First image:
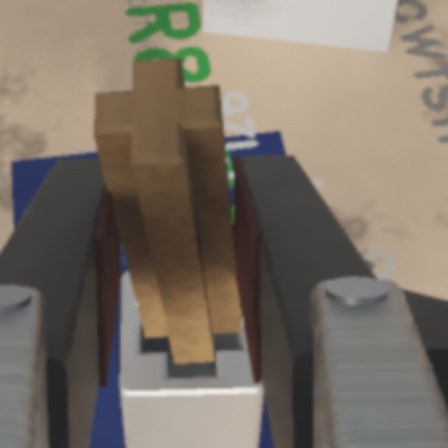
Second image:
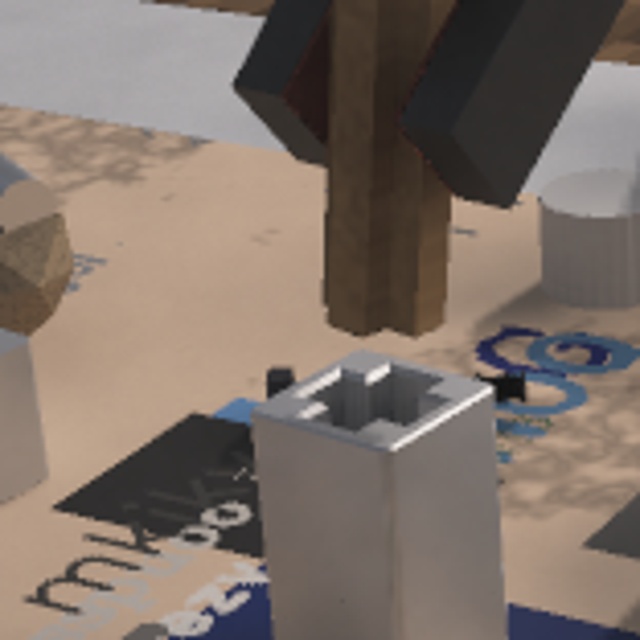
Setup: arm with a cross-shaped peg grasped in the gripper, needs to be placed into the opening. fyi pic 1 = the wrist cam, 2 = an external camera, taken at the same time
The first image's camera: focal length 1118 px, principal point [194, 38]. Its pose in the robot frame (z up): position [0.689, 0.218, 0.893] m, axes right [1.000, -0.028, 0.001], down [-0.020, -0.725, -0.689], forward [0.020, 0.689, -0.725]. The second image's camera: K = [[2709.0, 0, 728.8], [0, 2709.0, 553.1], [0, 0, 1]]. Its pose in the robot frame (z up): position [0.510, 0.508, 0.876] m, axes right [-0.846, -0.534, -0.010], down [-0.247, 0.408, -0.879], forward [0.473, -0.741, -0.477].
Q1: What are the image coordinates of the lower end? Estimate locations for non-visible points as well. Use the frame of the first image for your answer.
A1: [193, 318]
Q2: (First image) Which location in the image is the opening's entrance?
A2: [190, 327]
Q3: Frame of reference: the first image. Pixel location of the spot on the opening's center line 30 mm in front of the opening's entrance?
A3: [190, 206]
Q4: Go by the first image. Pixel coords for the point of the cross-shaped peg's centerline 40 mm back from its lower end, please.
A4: [166, 158]
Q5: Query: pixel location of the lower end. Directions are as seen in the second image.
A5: [383, 318]
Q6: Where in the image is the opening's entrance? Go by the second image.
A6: [372, 396]
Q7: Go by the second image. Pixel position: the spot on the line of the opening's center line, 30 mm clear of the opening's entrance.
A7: [352, 140]
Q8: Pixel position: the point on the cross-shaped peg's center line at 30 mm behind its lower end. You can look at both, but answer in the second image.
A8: [394, 57]
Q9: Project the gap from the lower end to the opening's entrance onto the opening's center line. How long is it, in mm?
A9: 8.2 mm
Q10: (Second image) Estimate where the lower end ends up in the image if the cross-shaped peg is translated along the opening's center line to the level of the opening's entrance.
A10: [388, 385]
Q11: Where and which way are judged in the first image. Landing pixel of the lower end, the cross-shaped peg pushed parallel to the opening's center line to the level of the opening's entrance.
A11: [193, 347]
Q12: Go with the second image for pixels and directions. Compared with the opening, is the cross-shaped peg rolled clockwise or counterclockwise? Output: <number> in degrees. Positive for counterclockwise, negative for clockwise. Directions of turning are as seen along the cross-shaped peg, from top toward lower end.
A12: 0
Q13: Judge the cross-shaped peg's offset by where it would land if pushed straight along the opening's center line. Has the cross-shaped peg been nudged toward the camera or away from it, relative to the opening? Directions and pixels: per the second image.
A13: Away from it
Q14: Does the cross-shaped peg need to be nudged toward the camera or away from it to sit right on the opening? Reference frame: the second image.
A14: Toward it
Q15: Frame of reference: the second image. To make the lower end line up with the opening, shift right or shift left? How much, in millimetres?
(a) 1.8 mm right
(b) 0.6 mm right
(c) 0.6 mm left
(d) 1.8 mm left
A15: d
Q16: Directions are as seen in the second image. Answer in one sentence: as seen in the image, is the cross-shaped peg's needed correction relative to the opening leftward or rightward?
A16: Its needed correction is leftward.
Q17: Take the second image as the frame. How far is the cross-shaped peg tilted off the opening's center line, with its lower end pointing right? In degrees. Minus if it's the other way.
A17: -6
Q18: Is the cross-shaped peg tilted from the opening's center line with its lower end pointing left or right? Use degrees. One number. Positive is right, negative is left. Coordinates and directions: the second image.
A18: -6
